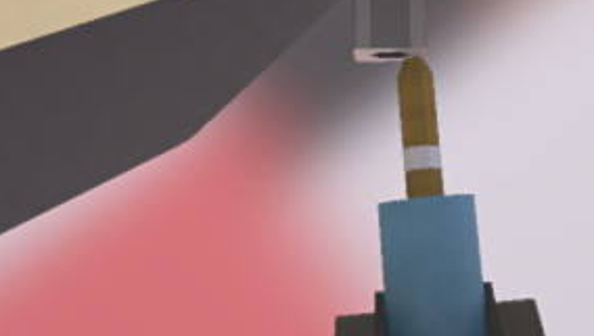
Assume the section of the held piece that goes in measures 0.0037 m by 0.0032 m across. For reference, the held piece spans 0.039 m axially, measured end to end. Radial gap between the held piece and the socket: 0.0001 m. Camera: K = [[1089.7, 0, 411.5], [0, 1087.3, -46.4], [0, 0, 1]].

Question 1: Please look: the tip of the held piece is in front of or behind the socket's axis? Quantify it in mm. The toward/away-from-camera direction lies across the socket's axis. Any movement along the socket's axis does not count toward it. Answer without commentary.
0.9 mm behind
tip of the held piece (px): [413, 58]
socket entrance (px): [390, 55]
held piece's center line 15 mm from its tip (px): [426, 209]
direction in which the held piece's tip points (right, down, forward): [-0.08, -0.95, 0.31]
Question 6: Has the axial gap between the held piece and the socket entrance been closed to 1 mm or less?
yes
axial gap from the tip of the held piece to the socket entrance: 0.2 mm
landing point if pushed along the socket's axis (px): [413, 56]
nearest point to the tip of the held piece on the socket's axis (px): [390, 57]
